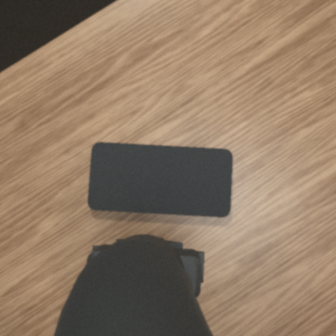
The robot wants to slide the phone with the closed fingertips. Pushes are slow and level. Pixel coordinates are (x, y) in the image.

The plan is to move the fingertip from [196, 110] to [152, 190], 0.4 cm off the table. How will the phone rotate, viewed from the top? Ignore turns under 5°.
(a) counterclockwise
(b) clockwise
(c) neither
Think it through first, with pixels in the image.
In the image, it goes mostly down.
The center of mass is at [160, 179].
The push's line passes through the center of mass.
Pushing down, through the center of mass, slides it with almost no turn.
Answer: c
